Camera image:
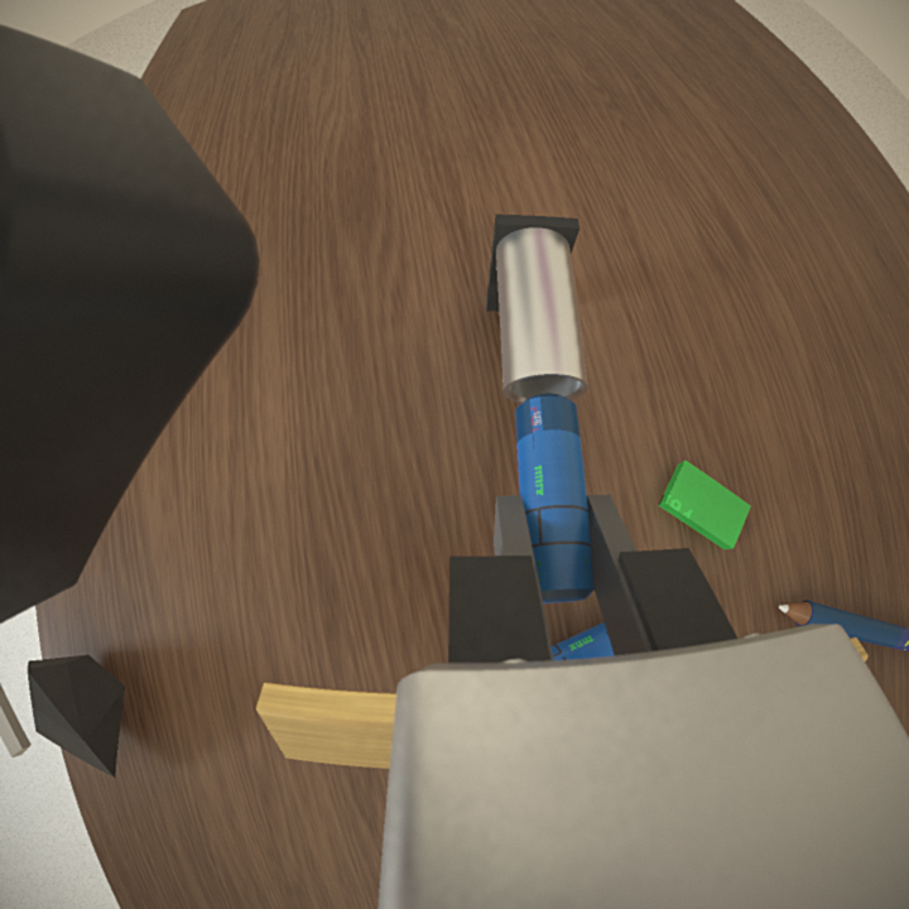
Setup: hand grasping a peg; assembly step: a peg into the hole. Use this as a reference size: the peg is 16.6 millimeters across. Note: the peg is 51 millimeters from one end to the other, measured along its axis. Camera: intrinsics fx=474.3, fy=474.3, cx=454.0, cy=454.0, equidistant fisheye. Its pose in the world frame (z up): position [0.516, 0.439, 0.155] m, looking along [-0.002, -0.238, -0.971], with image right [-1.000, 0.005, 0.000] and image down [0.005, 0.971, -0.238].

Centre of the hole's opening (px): (545, 390)
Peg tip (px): (545, 405)
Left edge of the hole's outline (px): (511, 392)
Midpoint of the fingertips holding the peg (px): (551, 519)
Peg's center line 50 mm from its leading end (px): (558, 595)
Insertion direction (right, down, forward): [0.00, -0.97, 0.24]
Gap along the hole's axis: 4.0 mm
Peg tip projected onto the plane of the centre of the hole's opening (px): (544, 391)
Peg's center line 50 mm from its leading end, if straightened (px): (553, 596)
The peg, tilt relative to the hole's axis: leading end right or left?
Left
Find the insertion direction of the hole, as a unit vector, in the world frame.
[0.00, -1.00, 0.00]
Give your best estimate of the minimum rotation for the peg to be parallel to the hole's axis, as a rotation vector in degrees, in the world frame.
[-9, 0, 0]
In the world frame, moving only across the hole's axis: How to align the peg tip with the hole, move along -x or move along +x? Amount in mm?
-x, 0.2 mm
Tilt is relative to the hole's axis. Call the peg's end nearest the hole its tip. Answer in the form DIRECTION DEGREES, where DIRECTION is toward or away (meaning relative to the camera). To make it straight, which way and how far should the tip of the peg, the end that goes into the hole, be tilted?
toward 8.8
